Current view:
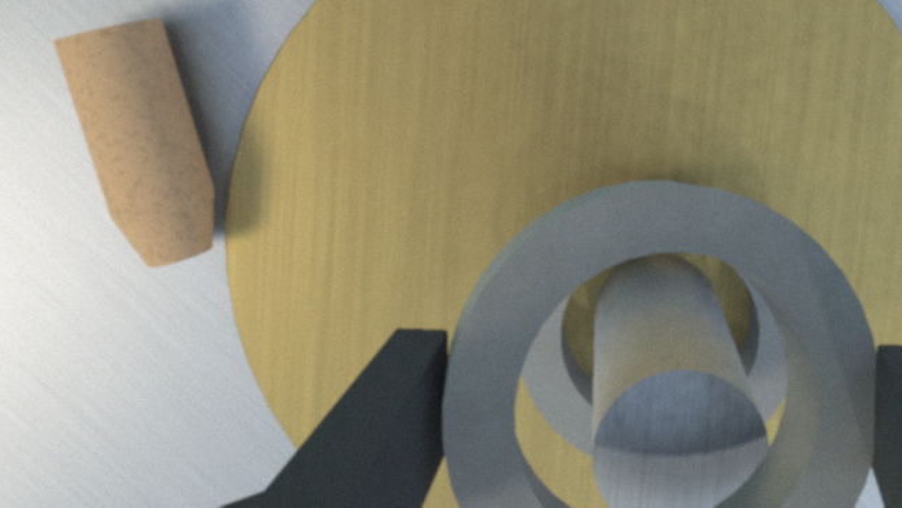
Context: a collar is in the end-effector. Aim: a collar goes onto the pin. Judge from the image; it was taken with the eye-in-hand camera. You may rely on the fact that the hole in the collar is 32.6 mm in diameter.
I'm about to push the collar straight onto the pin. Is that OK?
Not yet. Swing the collar's rear end 9 degrees left and 8 degrees away from the camera, pivoting on its leading end. Move the collar 11.6 mm away from the camera. Then guide it straight on.

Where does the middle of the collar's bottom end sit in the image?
(652, 383)

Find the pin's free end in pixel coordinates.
(681, 455)

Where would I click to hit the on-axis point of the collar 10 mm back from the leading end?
(669, 405)

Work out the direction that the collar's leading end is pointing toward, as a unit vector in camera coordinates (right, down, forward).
[-0.21, 0.03, 0.98]

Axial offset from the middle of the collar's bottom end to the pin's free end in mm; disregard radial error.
4.9 mm

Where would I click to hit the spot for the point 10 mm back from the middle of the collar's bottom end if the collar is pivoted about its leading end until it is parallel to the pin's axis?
(657, 420)

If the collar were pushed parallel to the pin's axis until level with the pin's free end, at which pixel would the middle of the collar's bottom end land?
(650, 368)
